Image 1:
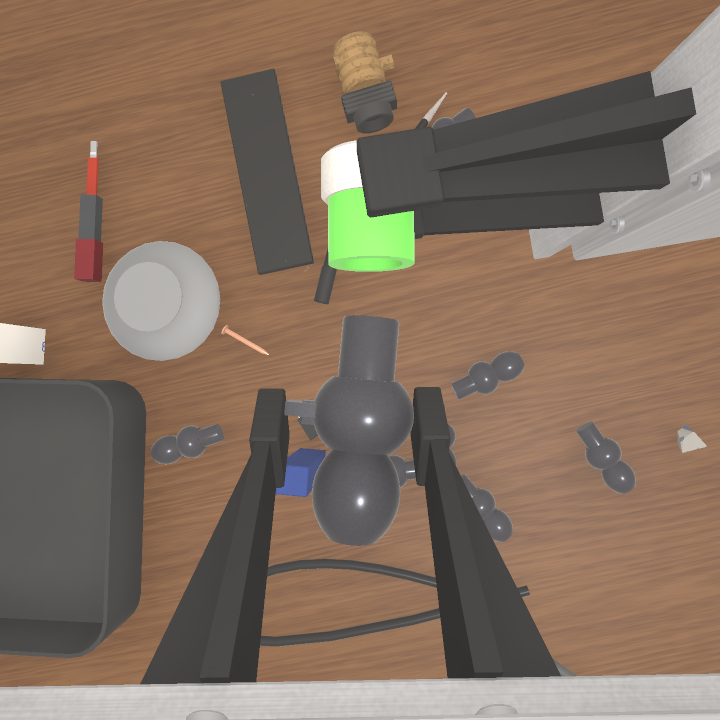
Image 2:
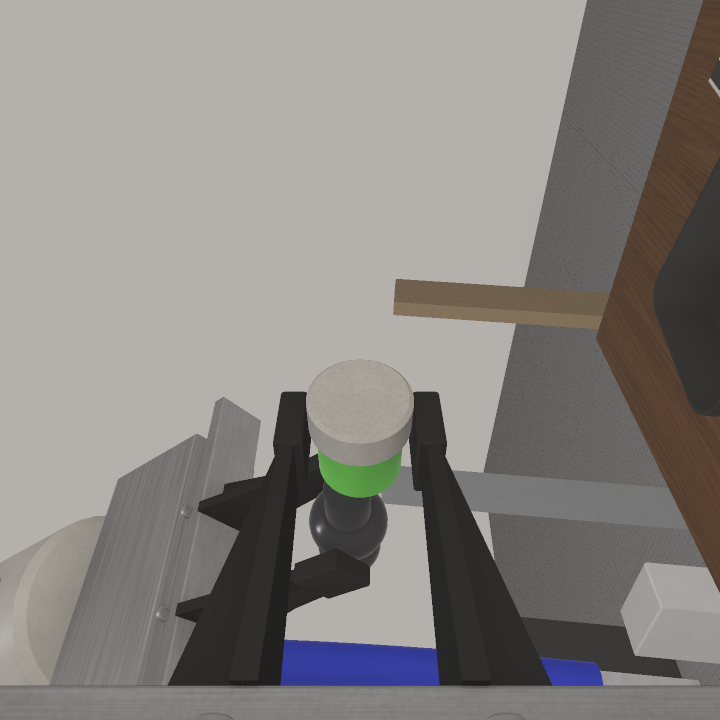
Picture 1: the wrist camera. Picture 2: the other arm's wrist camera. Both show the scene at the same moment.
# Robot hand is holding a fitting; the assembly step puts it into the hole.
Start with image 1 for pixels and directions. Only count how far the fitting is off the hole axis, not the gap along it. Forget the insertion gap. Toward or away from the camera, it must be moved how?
Away from the camera
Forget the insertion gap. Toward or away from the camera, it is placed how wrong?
Too much toward the camera
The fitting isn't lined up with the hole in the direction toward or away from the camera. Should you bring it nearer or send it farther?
Farther
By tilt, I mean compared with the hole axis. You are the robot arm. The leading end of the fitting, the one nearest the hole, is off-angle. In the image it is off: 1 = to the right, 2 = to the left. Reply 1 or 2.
1
